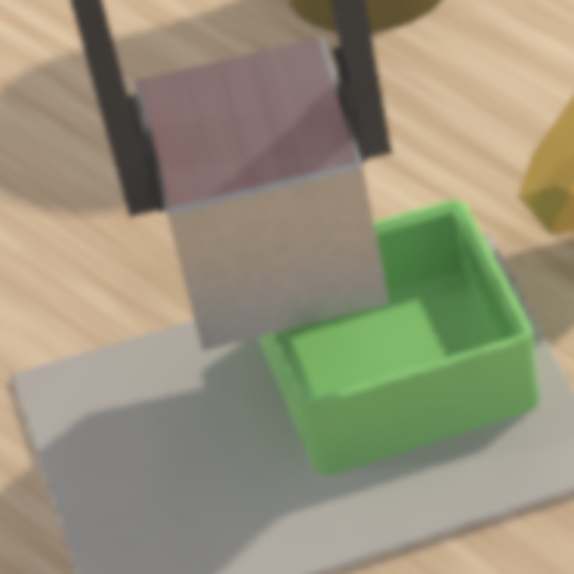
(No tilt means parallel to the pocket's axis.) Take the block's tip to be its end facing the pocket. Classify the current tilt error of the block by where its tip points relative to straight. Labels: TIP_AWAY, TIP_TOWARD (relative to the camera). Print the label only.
TIP_AWAY
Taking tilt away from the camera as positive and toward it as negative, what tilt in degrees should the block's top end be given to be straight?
+7°
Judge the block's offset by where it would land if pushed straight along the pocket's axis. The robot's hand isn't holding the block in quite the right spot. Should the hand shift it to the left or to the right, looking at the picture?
It should shift it to the right.
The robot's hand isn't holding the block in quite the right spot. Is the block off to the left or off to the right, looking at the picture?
It's off to the left.
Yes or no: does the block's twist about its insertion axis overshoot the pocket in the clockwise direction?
Yes
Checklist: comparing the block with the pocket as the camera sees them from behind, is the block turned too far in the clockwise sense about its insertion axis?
Yes
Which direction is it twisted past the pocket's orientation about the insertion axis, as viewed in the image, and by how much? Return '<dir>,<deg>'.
clockwise,6
